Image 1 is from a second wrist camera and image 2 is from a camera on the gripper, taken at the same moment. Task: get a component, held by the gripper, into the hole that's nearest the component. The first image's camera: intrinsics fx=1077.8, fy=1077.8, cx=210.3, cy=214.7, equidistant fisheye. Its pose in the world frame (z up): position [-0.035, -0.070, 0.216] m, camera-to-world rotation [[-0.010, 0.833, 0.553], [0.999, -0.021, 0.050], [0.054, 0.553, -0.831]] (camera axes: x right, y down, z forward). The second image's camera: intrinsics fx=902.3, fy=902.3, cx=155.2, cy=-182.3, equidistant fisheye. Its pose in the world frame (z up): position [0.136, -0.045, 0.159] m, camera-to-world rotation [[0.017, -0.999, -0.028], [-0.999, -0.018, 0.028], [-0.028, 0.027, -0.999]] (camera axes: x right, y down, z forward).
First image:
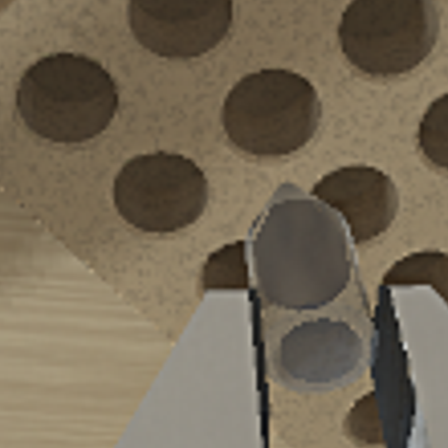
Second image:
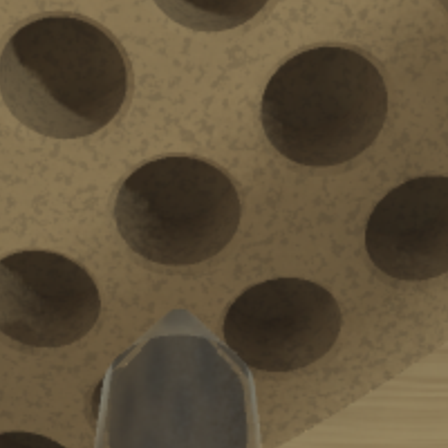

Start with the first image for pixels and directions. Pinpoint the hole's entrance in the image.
x=272, y=116
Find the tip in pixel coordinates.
x=287, y=192
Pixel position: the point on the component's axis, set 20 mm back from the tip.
x=301, y=257
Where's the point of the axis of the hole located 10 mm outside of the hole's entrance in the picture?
x=277, y=141
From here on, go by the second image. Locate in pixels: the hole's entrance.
x=177, y=216
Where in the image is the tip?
x=179, y=321
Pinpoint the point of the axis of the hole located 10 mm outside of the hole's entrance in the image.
x=177, y=245
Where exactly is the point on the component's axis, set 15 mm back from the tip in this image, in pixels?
x=178, y=389
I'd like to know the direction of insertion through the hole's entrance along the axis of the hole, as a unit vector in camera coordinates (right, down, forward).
[0.03, -0.03, 1.00]
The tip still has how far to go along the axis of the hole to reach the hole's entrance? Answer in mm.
30.2 mm
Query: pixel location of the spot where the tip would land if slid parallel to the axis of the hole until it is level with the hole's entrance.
x=180, y=221
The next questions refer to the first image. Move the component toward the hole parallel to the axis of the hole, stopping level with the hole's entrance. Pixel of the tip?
x=270, y=112
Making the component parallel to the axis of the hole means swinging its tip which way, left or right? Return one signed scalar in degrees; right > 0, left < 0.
0
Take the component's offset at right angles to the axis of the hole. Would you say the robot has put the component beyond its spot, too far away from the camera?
No
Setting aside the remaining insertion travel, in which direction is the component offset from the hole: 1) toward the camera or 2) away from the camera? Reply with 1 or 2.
1
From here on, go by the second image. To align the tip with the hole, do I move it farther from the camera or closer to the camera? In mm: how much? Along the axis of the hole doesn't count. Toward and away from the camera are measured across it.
1.0 mm closer
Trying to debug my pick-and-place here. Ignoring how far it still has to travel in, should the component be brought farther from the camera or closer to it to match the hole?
Closer
